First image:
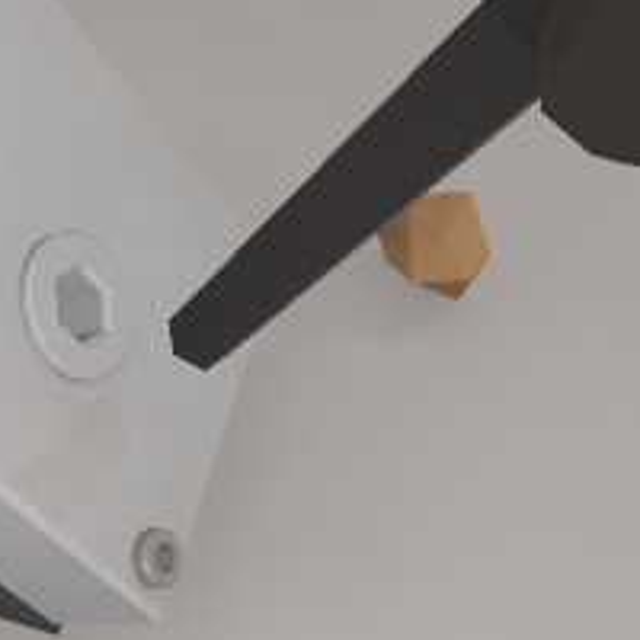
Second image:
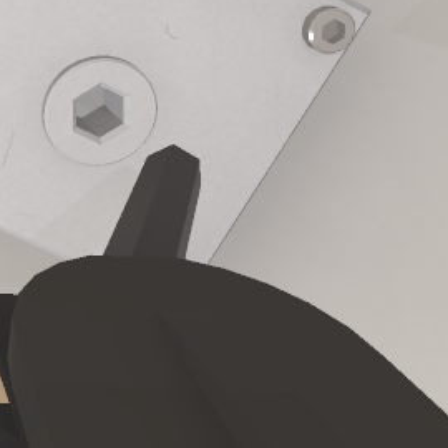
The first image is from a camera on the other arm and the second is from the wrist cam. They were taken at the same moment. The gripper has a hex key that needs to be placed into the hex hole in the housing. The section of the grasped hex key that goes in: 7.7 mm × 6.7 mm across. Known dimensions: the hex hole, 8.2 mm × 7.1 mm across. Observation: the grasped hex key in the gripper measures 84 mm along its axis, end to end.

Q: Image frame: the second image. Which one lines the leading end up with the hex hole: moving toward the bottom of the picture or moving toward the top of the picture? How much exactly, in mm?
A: 4.4 mm up

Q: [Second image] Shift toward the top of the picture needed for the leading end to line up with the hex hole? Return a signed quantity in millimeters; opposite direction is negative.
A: 4.4

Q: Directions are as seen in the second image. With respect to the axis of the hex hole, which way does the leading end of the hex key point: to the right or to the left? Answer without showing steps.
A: right

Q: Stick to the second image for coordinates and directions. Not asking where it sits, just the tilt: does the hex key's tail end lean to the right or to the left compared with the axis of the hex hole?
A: left

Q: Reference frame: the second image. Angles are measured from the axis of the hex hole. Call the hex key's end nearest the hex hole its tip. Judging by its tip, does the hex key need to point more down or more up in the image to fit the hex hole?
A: up

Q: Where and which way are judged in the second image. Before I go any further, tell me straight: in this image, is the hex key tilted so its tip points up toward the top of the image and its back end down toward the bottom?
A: No

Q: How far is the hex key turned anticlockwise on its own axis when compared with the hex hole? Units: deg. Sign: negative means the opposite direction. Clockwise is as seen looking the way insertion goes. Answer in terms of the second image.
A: 1
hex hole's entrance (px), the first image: (85, 305)
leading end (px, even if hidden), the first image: (197, 338)
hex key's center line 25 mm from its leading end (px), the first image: (303, 242)
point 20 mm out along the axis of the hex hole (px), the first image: (227, 266)
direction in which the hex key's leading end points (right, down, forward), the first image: [-0.32, 0.28, 0.90]
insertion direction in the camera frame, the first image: [-0.73, 0.13, 0.67]
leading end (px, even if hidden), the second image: (174, 170)
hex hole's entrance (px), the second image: (101, 113)
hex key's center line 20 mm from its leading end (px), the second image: (159, 216)
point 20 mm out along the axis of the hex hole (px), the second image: (156, 168)
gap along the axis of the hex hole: 10.8 mm
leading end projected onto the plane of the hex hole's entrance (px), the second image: (143, 141)
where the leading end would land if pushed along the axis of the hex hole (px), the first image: (125, 355)

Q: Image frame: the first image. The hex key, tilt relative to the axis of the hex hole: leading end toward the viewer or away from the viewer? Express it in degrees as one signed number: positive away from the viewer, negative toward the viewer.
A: 25

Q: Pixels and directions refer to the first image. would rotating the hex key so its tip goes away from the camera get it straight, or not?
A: no
